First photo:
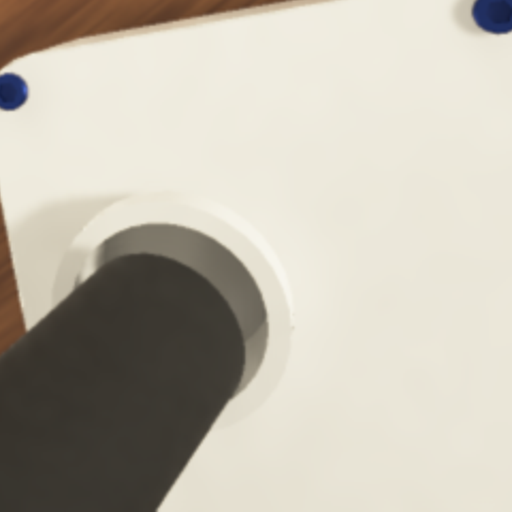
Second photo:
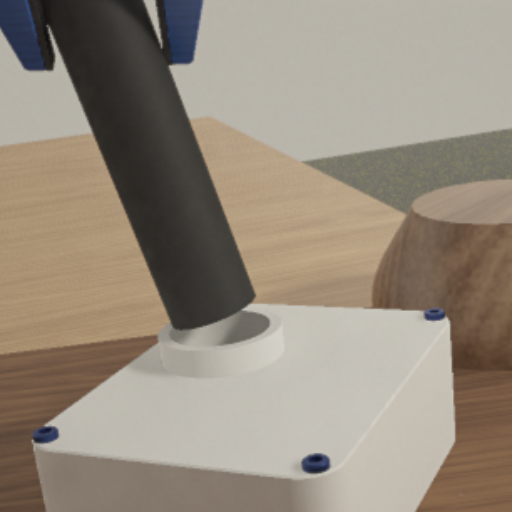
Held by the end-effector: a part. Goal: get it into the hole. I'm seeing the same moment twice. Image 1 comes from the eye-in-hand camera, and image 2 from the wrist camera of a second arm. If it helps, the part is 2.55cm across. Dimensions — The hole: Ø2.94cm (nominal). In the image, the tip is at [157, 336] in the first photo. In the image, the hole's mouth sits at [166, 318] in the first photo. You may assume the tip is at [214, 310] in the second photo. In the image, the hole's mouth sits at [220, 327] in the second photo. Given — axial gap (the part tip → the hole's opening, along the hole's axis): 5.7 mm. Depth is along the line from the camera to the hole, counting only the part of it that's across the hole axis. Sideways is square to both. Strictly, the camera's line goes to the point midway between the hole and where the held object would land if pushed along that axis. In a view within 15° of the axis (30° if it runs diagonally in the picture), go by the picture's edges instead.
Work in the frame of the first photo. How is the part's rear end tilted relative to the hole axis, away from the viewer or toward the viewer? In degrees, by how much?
Away, 11 degrees

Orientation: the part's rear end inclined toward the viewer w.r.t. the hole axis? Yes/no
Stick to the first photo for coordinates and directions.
No
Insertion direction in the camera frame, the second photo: [0.09, 0.94, 0.34]
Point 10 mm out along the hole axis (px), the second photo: [215, 294]
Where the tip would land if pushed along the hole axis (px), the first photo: [163, 324]
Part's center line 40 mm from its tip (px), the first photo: [38, 473]
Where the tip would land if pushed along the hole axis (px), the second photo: [216, 328]
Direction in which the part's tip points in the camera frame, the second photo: [0.33, 0.89, 0.31]

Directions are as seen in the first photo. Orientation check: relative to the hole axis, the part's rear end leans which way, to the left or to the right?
Left

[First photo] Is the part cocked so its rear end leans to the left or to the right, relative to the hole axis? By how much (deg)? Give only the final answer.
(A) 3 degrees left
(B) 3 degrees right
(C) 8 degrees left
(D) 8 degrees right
C
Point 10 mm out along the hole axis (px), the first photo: [157, 339]
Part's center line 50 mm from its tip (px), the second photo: [148, 143]

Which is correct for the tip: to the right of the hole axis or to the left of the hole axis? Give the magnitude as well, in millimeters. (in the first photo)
0 mm

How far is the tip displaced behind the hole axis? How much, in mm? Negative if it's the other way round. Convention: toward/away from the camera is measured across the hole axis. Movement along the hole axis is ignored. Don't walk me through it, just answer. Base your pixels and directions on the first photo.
+1

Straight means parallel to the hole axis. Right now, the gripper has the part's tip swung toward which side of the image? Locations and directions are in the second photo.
Right

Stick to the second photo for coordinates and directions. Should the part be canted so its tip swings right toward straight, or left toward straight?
Left
